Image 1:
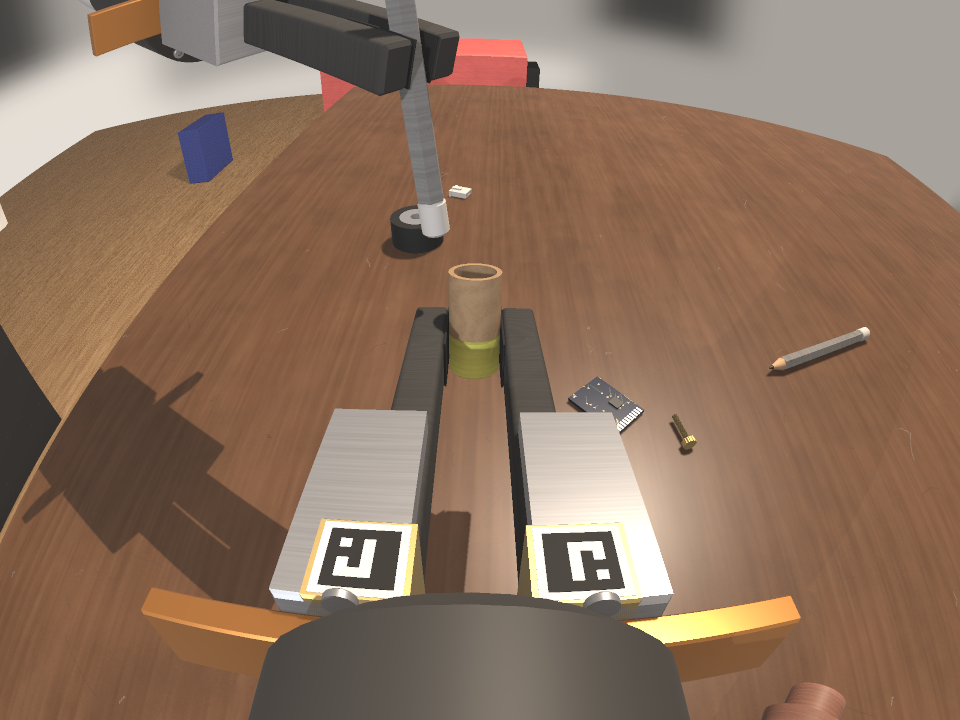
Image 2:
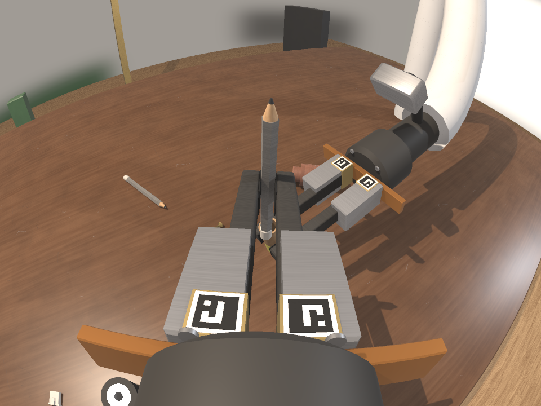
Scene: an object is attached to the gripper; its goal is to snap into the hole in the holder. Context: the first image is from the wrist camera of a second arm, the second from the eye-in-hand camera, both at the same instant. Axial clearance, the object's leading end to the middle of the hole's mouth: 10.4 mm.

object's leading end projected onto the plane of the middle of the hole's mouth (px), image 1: (436, 262)
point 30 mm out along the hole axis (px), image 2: (260, 204)
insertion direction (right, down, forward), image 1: [-0.02, 0.88, 0.48]
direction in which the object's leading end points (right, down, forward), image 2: [-0.03, 0.62, 0.78]
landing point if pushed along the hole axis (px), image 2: (268, 242)
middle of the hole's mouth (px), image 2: (268, 225)
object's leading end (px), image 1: (436, 233)
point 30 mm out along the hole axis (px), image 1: (476, 178)
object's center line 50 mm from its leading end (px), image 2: (267, 194)
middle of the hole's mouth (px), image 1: (475, 271)

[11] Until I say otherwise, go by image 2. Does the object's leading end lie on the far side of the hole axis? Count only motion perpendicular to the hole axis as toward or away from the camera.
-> no

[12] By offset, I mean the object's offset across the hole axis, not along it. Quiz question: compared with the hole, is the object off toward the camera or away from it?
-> Toward it
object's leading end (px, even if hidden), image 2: (265, 235)

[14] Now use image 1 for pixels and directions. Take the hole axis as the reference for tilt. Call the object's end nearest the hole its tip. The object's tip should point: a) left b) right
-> a
